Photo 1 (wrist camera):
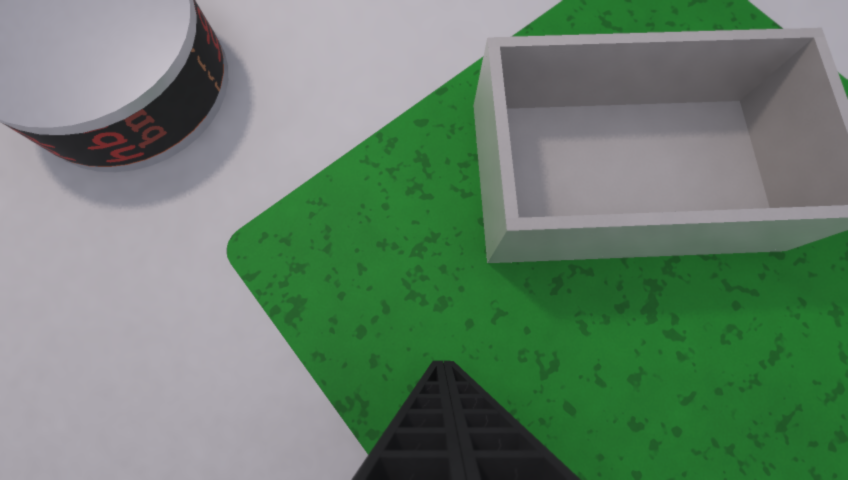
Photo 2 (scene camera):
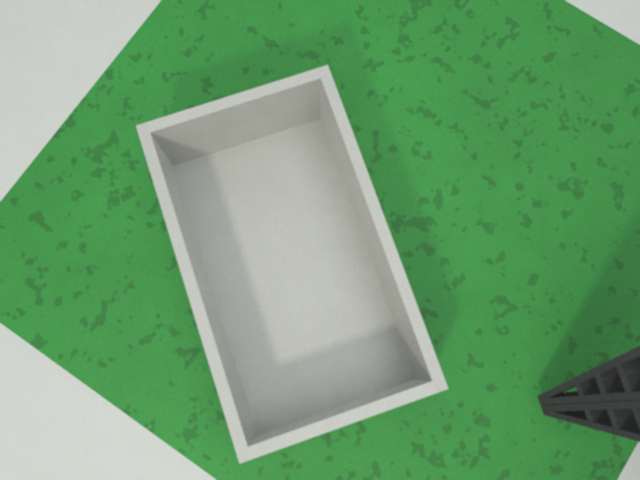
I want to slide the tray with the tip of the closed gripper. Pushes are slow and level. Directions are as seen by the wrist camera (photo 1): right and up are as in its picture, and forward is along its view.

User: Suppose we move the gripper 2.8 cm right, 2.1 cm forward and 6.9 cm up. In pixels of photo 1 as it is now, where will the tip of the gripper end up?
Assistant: (510, 179)

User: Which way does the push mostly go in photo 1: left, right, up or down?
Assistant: up

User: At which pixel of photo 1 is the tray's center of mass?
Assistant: (639, 157)

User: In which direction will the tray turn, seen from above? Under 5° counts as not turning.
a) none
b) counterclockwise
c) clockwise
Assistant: c
